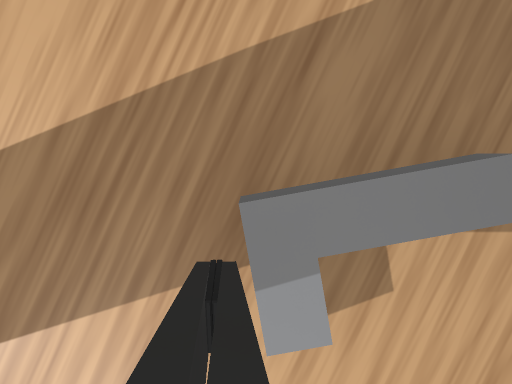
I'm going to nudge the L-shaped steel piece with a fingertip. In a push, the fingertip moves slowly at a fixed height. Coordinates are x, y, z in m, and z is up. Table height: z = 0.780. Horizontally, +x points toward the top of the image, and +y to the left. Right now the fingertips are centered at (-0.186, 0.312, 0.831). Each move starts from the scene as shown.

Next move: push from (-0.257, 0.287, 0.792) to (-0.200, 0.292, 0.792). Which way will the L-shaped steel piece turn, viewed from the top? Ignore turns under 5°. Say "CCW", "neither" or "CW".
CW

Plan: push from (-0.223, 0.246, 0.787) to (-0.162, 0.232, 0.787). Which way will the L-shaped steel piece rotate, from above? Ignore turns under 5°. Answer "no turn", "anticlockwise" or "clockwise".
anticlockwise

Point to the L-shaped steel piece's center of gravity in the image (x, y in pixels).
(351, 229)

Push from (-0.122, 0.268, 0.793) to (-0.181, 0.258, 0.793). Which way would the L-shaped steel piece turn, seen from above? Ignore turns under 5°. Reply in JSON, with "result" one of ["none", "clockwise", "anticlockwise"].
{"result": "clockwise"}

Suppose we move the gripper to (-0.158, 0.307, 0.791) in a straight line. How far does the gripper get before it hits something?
About 0.028 m

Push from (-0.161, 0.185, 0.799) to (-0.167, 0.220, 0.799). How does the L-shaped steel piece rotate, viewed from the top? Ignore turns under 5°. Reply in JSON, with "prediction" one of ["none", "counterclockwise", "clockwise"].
{"prediction": "none"}

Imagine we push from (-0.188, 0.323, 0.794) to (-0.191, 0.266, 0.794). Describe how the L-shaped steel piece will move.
It slides, and turns counterclockwise by about 15° (seen from above).

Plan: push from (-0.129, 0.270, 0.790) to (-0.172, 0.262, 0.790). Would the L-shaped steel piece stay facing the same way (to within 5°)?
No.

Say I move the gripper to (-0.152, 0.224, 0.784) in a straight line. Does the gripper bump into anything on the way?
Yes

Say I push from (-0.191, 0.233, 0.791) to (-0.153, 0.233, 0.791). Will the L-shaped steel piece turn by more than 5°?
Yes
